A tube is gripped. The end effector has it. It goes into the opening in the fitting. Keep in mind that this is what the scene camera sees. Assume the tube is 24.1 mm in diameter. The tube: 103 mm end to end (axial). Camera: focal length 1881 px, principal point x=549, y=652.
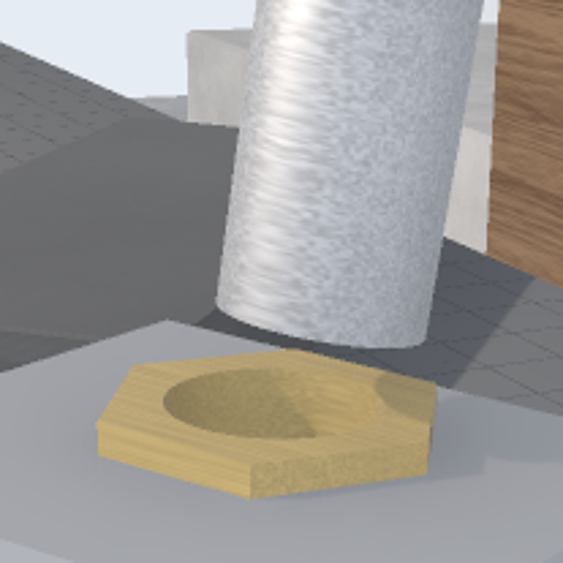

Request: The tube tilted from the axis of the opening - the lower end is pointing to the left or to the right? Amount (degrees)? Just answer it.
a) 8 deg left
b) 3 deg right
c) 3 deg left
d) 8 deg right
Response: a

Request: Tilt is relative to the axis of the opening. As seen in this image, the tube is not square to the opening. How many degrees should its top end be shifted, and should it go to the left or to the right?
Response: 8 degrees, to the left

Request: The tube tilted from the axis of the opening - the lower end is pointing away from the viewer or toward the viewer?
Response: Toward

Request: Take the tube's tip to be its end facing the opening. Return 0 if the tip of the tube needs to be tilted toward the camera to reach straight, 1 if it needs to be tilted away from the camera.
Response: 1

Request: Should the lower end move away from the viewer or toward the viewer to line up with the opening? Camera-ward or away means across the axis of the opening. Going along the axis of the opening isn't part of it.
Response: Toward

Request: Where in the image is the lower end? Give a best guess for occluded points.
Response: x=321, y=319

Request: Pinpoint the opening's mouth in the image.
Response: x=274, y=401

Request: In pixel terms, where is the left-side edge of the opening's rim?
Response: x=163, y=399

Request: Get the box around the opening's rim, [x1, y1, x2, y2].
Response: [162, 368, 384, 439]

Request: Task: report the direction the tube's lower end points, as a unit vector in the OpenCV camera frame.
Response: [-0.19, 0.92, 0.34]

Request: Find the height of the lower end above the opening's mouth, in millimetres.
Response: 9 mm

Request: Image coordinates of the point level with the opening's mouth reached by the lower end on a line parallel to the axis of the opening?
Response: x=320, y=397

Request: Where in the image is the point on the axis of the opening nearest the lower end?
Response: x=274, y=322
